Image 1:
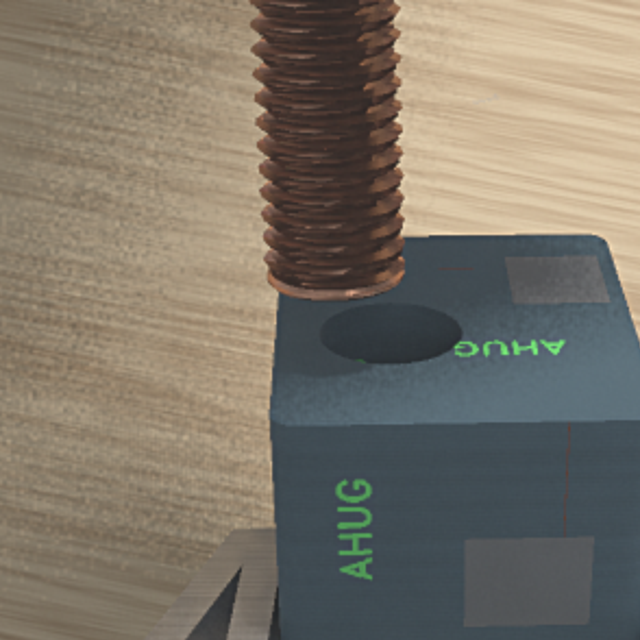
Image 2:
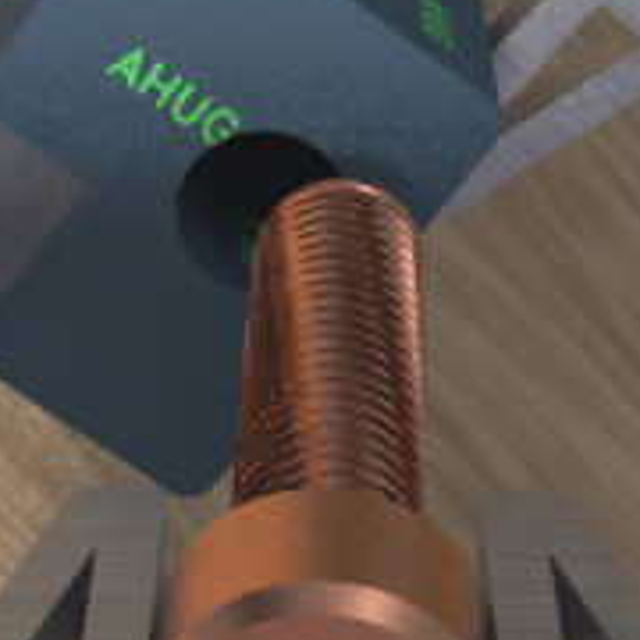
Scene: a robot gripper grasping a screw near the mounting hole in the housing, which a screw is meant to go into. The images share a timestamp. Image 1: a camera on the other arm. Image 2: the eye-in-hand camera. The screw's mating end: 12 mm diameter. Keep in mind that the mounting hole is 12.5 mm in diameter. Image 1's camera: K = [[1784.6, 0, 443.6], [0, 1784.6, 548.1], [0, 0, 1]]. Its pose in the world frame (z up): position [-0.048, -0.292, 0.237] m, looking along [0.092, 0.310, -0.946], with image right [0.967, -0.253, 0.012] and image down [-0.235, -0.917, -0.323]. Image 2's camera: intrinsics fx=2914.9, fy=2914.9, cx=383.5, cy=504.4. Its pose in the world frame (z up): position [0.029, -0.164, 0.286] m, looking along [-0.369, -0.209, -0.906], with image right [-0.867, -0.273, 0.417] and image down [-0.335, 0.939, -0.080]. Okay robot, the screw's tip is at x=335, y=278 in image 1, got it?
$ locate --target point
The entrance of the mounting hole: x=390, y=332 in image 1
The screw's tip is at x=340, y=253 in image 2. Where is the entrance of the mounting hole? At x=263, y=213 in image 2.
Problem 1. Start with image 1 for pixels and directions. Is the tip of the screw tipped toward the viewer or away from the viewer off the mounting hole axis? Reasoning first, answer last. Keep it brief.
Tip at x=335, y=278
20 mm back along its center line: x=325, y=37
If it were straight, that would be at x=328, y=41
The difference has a component of 4.5 px away from the viewer
At about 3.69 px/mm, that's 4.5 / 3.69 = 1.2 mm
Its rear end leans asin(1.2 / 20) = 3° that way, so its tip points toward the viewer
Answer: toward

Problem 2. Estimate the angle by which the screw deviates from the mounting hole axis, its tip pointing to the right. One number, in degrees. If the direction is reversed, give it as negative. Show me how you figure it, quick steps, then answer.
Tip at x=335, y=278
20 mm back along its center line: x=325, y=37
If it were straight, that would be at x=328, y=41
The difference has a component of 3.2 px to the left
At about 12.78 px/mm, that's 3.2 / 12.78 = 0.3 mm
Its rear end leans asin(0.3 / 20) = 1° that way, so its tip points to the right
Answer: 1

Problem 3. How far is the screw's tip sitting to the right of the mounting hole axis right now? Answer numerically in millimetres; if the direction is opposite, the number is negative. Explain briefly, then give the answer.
Tip at x=335, y=278, mounting hole at x=390, y=332
Gap along the axis ≈ 6.4 mm
Pushed straight in, it lands at x=337, y=348
Its miss has a component of 53.4 px to the left
Scale that way ≈ 11.55 px/mm
Offset = 53.4 / 11.55 = 4.6 mm
Answer: -4.6

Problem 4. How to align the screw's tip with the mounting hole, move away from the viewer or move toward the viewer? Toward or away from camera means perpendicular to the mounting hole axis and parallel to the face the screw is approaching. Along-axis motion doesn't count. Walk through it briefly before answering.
Image 1: tip at x=335, y=278, mounting hole at x=390, y=332
Image 2: tip at x=340, y=253, mounting hole at x=263, y=213
Let g be the gap along the axis, d the offset away from image 1's camera, and s the offset to the right in image 1
s ≈ -4.6 mm
In image 1 it looks 4.5 mm out along the axis: 0.91 g + 0.43 d + 0.01 s = 4.5
In image 2 it looks 2.5 mm out along the axis: 0.37 g + 0.77 d - 0.52 s = 2.5
Solving: g = 6.4 mm, d = -2.9 mm
Answer: away
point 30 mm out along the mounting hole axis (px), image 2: x=255, y=391
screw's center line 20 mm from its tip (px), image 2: x=334, y=389
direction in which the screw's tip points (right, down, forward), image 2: [0.01, -0.51, 0.86]
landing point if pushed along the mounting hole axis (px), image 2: x=339, y=219

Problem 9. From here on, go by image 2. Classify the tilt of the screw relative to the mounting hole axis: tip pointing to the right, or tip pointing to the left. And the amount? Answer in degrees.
1 degree right

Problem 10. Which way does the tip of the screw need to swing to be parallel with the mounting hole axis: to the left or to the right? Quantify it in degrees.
1 degree left
